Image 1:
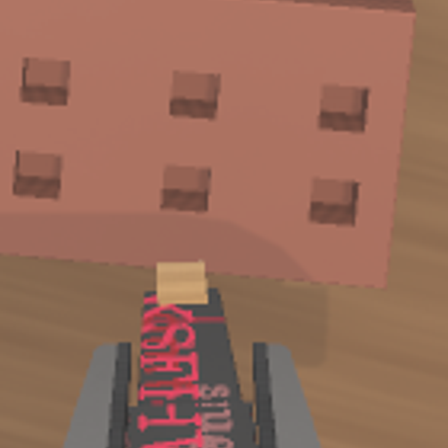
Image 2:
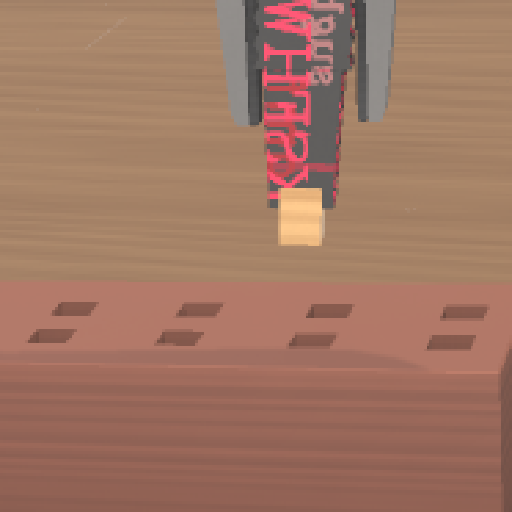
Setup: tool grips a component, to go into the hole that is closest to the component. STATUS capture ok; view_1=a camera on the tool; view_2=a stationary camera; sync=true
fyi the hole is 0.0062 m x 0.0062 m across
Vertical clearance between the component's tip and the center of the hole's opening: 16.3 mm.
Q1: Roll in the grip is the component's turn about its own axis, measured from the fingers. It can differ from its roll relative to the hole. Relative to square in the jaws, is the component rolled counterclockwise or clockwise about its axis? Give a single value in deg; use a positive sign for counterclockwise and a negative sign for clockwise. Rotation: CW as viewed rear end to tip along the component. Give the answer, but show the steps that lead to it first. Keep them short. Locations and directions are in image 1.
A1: Across its tip, its midline runs from [156, 284] to [203, 282]
Square in the fingers, that would run from [156, 284] to [203, 282]
So it's rolled about 0°
Final answer: 0

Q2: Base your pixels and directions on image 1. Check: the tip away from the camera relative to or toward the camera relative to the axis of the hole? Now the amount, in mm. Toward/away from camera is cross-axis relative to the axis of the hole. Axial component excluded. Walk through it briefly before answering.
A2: Image 1: tip at [180, 283], hole at [185, 188]
Image 2: tip at [301, 239], hole at [312, 340]
Let g be the gap along the axis, d the offset away from image 1's camera, and s the offset to the right in image 1
s ≈ -0.4 mm
In image 1 it looks 10.7 mm out along the axis: 0.48 g + 0.87 d = 10.7
In image 2 it looks 14.4 mm out along the axis: 0.94 g - 0.32 d - 0.05 s = 14.4
Solving: g = 16.4 mm, d = 3.2 mm
Final answer: away, 3.2 mm

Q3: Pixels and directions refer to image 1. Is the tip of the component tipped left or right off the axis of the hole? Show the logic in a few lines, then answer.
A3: Tip at [180, 283]
20 mm back along its center line: [187, 393]
If it were straight, that would be at [177, 392]
The difference has a component of 10.7 px right
At about 9.19 px/mm, that's 10.7 / 9.19 = 1.2 mm
Its rear end leans asin(1.2 / 20) = 3° that way, so its tip points left
Final answer: left

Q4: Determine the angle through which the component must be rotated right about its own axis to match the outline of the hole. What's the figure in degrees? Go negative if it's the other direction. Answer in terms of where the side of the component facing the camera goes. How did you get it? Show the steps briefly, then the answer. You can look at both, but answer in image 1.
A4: Across its tip, its midline runs from [156, 284] to [203, 282]
Matched to the hole, that would run from [156, 282] to [203, 284]
So it's rolled about 5° left
Final answer: 5
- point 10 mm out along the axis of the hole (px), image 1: [184, 230]
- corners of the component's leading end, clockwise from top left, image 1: [156, 261], [203, 260], [204, 305], [156, 307]
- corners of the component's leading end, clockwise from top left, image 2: [283, 232], [324, 233], [320, 246], [279, 245]
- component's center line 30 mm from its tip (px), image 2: [305, 30]
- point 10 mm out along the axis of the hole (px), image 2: [309, 274]
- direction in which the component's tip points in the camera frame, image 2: [0.06, 0.92, 0.38]
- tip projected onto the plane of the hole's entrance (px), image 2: [306, 347]
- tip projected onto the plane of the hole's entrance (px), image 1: [182, 211]

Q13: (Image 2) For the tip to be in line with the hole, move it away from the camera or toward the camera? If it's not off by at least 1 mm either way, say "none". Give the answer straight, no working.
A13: away

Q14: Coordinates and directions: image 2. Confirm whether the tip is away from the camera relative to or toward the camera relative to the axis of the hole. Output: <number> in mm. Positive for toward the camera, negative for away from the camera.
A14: 3.1
